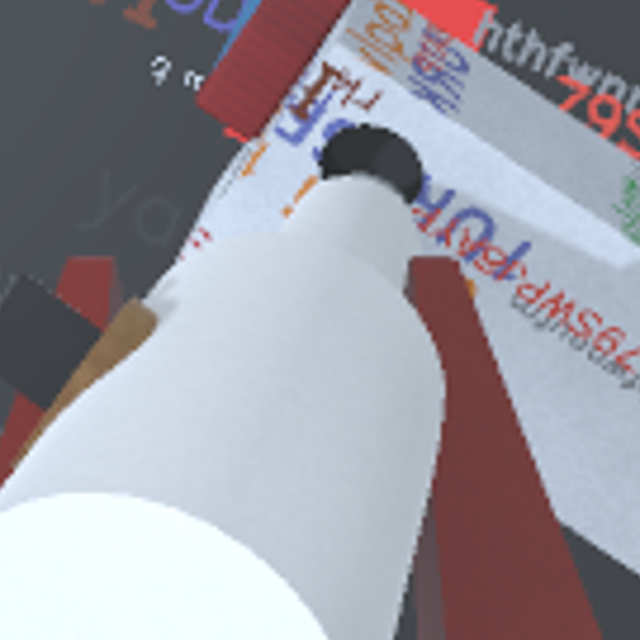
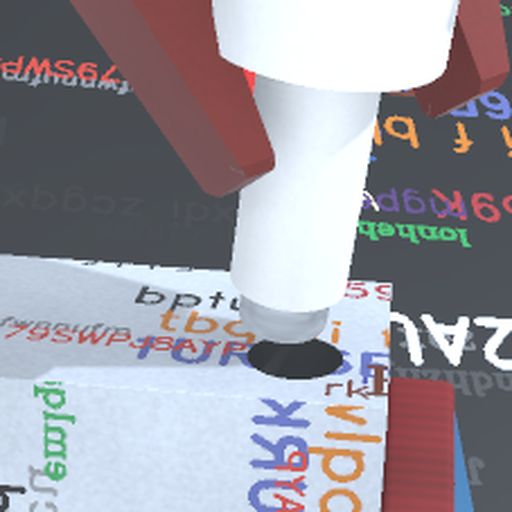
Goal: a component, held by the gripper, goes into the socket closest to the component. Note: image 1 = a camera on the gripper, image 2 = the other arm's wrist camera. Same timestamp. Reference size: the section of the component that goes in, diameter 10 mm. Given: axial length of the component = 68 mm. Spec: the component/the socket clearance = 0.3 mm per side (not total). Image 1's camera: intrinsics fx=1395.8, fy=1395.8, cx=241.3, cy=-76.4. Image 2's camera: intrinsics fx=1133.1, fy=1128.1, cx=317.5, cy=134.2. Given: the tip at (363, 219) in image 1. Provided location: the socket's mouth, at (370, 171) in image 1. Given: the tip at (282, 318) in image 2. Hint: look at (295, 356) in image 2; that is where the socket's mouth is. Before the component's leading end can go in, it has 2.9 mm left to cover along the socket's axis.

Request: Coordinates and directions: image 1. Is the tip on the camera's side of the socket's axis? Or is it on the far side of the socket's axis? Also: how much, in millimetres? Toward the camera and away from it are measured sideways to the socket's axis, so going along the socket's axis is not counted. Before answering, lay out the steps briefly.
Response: Image 1: tip at (363, 219), socket at (370, 171)
Image 2: tip at (282, 318), socket at (295, 356)
Let g be the gap along the axis, d the offset away from image 1's camera, and s the offset to the right in image 1
s ≈ 0.9 mm
In image 1 it looks 4.7 mm out along the axis: 0.54 g + 0.84 d = 4.7
In image 2 it looks 4.1 mm out along the axis: 0.89 g + 0.44 d - 0.1 s = 4.1
Solving: g = 2.8 mm, d = 3.8 mm
=> Far side, 3.8 mm

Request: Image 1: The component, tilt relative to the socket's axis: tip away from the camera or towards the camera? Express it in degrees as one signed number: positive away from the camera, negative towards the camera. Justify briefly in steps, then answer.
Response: Tip at (363, 219)
50 mm back along its center line: (222, 513)
If it were straight, that would be at (229, 628)
The difference has a component of 94.3 px towards the camera
At about 11.05 px/mm, that's 94.3 / 11.05 = 8.5 mm
Its back end leans asin(8.5 / 50) = 10° that way, so its tip points away from the camera
=> 10
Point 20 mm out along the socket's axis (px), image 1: (330, 289)
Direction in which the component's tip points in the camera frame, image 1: [0.27, -0.18, 0.95]
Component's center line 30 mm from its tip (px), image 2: (320, 72)
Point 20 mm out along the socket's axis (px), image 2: (303, 184)
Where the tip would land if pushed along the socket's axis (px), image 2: (281, 342)
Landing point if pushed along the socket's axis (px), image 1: (369, 203)

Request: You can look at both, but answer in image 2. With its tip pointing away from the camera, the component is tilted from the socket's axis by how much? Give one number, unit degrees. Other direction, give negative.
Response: 9

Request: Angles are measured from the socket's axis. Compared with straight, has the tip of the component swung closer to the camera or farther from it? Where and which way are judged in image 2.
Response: farther
